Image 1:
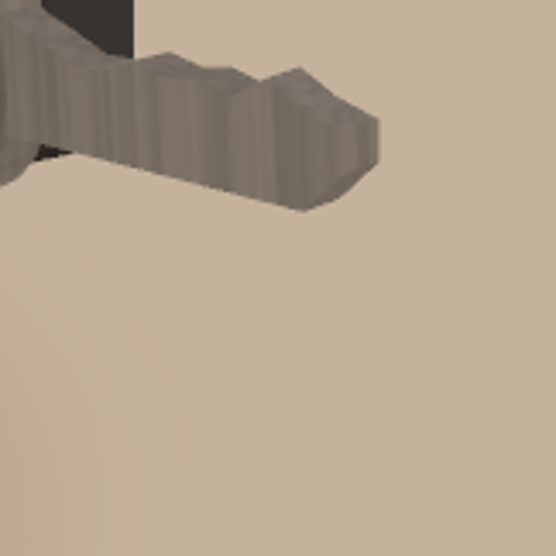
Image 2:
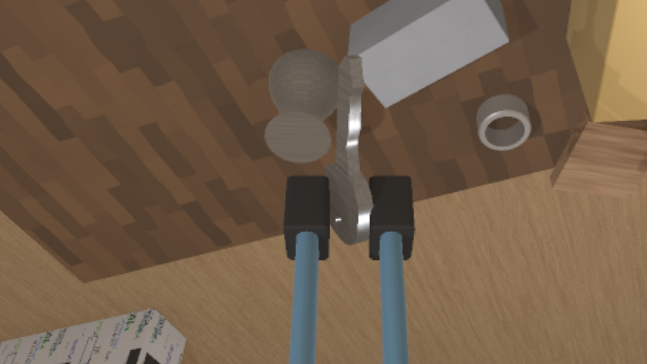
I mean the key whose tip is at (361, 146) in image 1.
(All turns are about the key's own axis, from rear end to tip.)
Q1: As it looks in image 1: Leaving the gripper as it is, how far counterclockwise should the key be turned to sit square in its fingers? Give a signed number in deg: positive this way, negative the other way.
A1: -27
